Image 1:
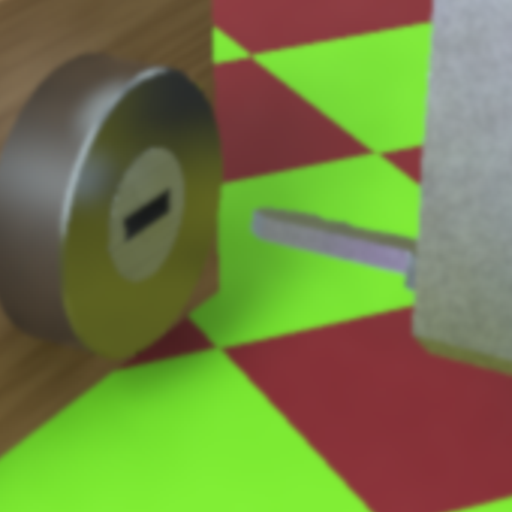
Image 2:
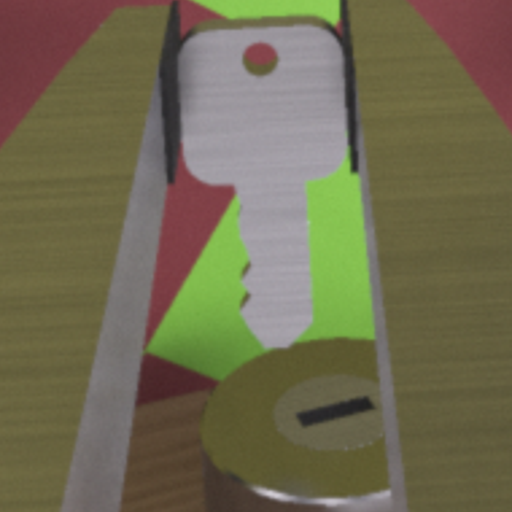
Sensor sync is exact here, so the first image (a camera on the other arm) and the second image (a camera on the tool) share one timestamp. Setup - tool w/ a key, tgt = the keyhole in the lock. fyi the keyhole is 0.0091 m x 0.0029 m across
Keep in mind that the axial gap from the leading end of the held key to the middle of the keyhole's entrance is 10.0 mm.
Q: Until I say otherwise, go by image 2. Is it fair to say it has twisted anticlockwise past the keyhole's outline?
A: No
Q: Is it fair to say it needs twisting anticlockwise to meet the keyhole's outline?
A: Yes
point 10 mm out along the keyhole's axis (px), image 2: (331, 334)
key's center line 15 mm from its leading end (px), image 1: (382, 248)
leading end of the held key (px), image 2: (276, 341)
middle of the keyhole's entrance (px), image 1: (147, 214)
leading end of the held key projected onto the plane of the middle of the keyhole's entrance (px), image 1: (179, 200)
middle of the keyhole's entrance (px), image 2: (335, 411)
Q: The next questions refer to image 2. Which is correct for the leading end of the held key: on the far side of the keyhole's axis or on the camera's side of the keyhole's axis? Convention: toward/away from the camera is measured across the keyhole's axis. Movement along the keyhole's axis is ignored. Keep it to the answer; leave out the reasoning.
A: camera's side
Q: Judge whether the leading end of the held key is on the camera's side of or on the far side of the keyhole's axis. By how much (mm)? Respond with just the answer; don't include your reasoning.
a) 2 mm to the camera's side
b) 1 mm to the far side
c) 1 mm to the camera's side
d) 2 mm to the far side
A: c
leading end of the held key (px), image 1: (258, 219)
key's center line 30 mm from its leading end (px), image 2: (263, 98)
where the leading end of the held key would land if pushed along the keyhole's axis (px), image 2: (281, 420)
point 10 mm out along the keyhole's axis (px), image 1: (226, 234)
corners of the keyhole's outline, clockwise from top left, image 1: (123, 218), (169, 187), (170, 211), (124, 243)
